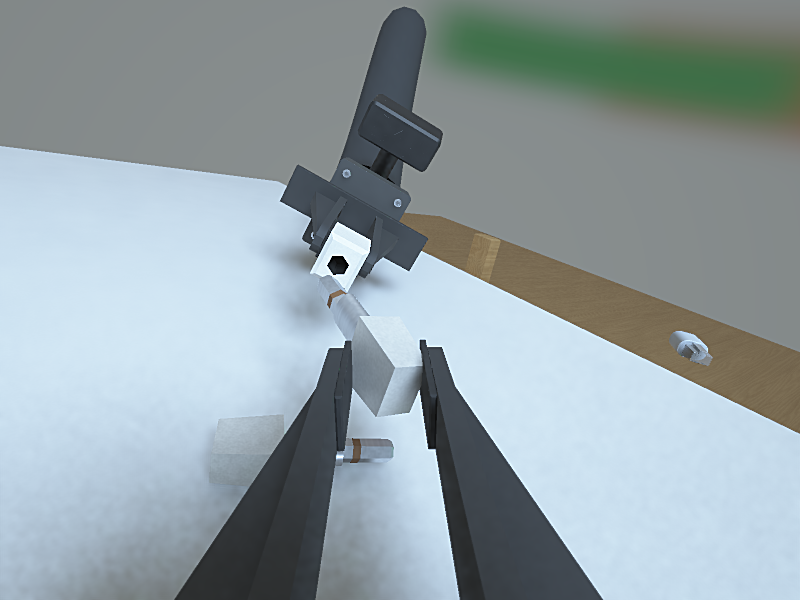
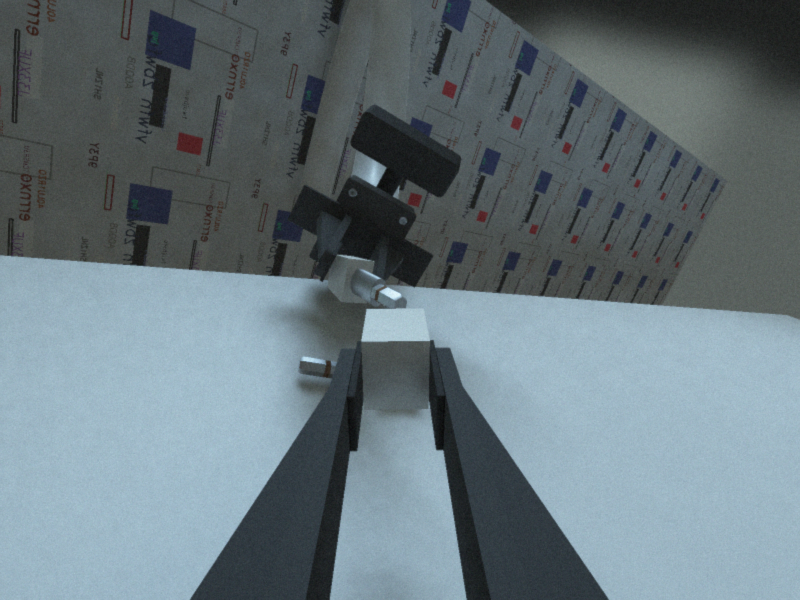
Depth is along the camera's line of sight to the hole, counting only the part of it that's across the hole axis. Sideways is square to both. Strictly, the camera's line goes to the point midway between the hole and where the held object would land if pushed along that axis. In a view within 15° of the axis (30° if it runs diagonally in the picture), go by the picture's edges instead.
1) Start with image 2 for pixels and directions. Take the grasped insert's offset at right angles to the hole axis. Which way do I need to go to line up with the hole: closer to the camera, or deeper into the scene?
Deeper into the scene.
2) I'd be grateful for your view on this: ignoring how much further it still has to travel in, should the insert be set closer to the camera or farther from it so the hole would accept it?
farther
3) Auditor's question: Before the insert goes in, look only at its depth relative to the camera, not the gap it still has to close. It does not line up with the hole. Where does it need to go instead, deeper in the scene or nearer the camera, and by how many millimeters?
Deeper in the scene, 0.6 mm
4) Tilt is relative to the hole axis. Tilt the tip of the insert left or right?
Left
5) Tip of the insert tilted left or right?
Right
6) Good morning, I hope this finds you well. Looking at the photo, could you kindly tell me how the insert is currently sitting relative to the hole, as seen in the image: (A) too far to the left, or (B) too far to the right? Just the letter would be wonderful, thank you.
B
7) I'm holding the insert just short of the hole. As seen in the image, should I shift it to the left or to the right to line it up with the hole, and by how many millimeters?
To the left, 1.8 mm
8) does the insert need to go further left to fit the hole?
yes
